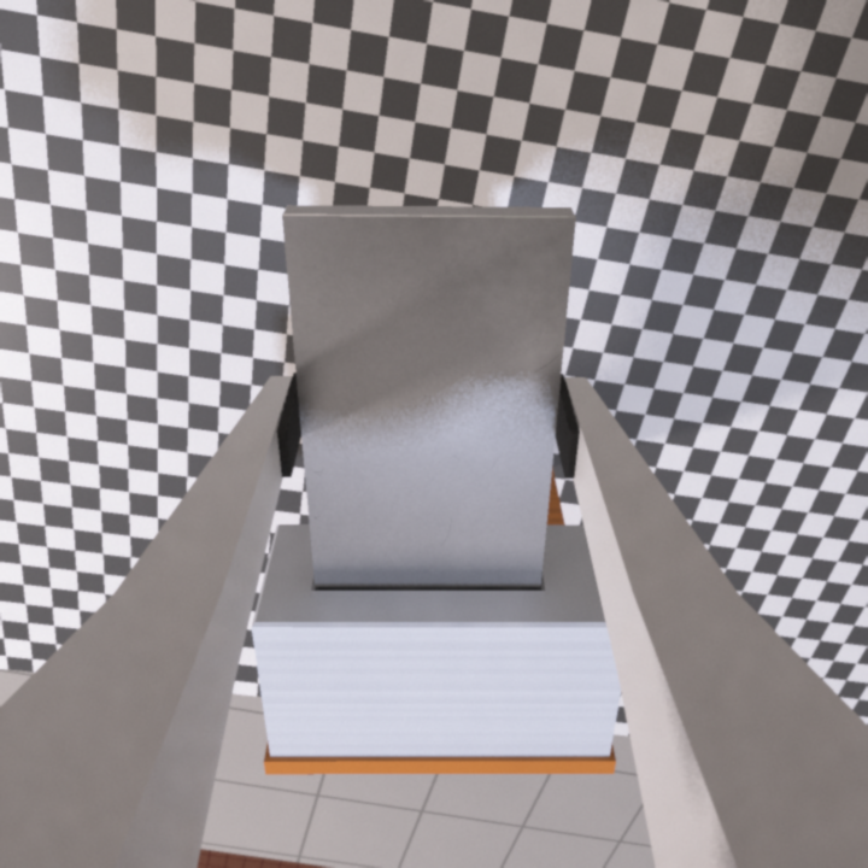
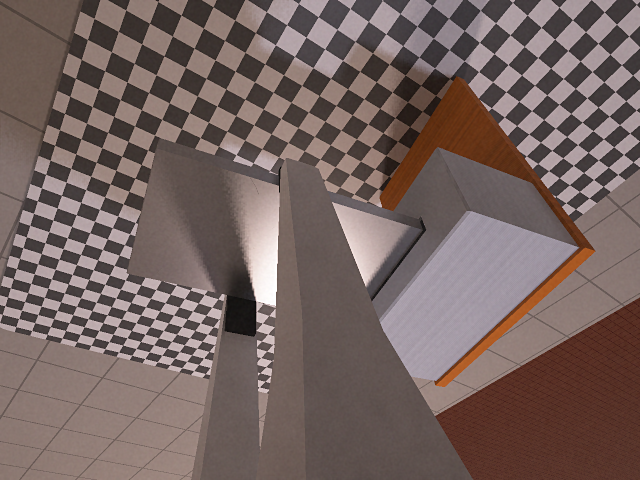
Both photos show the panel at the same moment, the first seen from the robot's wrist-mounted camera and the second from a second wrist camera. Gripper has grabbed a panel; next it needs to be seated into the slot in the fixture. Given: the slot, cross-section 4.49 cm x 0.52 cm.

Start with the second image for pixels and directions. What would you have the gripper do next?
It's lined up and straight, so slide it straight in.
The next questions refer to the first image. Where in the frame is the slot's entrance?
x=428, y=579
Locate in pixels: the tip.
x=428, y=579
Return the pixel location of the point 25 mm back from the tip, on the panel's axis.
x=428, y=476
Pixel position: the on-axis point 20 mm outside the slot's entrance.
x=428, y=498
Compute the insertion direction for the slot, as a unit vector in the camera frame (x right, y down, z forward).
[-0.01, 0.85, 0.53]
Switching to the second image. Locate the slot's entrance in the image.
x=384, y=274
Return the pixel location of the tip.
x=384, y=274
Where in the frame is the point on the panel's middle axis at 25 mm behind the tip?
x=312, y=256
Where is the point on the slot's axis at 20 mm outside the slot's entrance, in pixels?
x=328, y=260
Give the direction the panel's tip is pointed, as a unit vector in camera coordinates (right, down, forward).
[0.91, 0.25, 0.33]
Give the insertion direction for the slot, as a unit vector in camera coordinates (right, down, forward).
[0.91, 0.25, 0.33]
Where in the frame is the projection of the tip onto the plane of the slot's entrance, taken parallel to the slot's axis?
x=384, y=274
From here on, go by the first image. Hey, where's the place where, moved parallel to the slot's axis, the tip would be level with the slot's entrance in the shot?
x=428, y=579
